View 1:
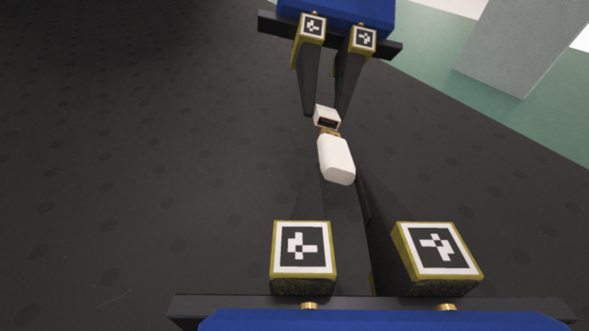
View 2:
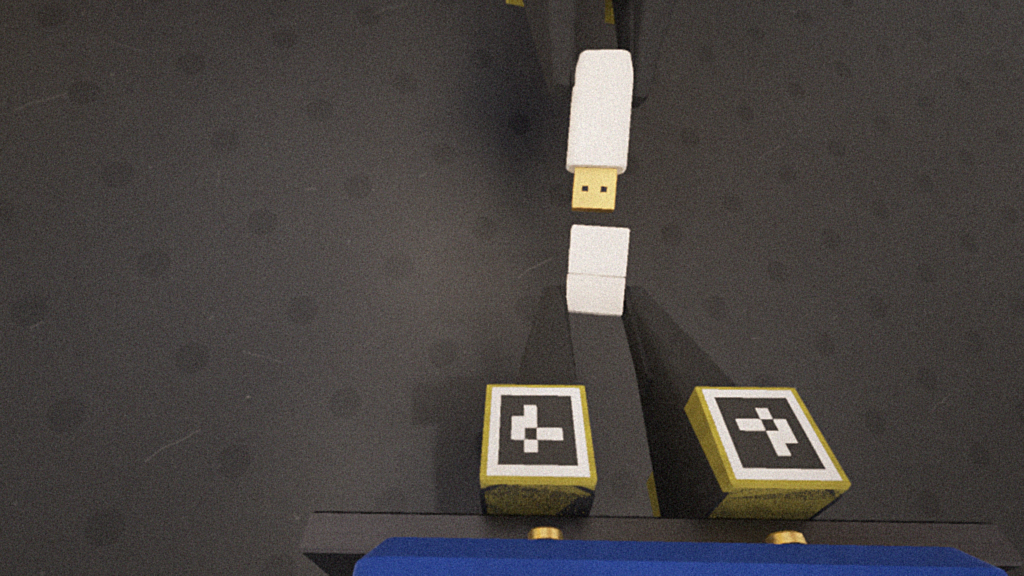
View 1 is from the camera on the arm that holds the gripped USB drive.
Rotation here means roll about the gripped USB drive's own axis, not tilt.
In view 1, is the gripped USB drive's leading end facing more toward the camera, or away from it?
away
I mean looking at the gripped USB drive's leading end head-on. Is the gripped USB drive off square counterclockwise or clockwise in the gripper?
counterclockwise
